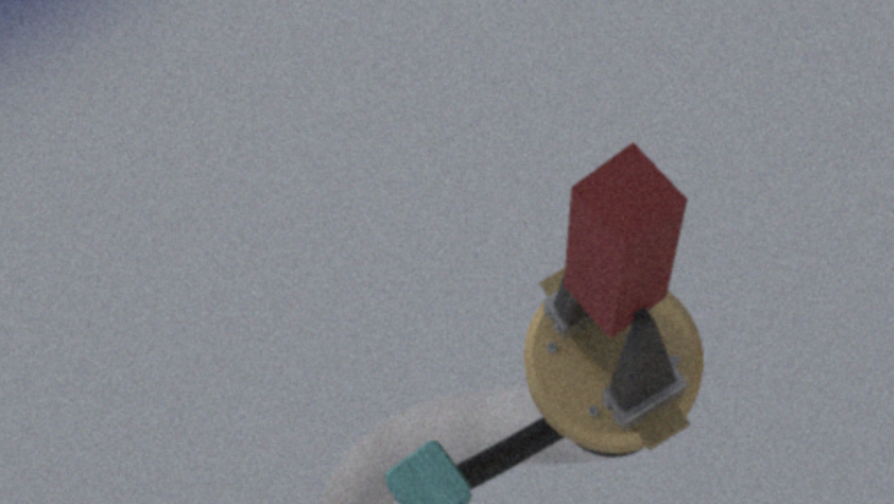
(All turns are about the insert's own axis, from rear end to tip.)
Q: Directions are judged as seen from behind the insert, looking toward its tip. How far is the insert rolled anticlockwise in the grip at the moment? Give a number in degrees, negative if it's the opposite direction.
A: -7
